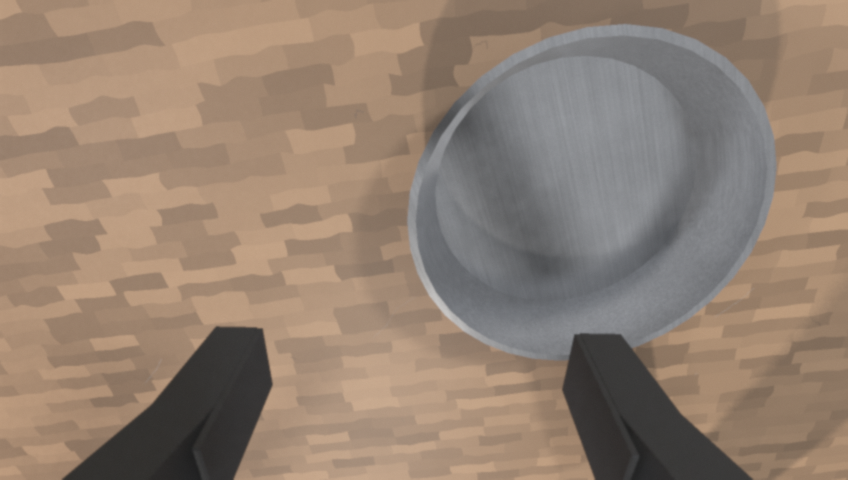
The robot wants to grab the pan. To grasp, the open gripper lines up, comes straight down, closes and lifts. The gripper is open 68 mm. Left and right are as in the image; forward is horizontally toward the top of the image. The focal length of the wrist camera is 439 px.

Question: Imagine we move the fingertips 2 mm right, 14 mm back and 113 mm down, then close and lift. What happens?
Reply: It swings in the fingers, since they grip too far from its center of mass.

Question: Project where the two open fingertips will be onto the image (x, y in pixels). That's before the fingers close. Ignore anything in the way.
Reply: (353, 214) and (497, 217)

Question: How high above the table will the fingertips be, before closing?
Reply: 17 mm

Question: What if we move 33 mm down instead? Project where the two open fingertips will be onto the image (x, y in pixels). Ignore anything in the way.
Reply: (304, 279) and (535, 284)

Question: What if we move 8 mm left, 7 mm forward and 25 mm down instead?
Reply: (263, 274) and (515, 279)

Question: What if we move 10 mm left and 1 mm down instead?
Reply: (227, 354) and (523, 359)

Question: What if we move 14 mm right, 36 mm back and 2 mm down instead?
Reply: (344, 456) and (597, 460)
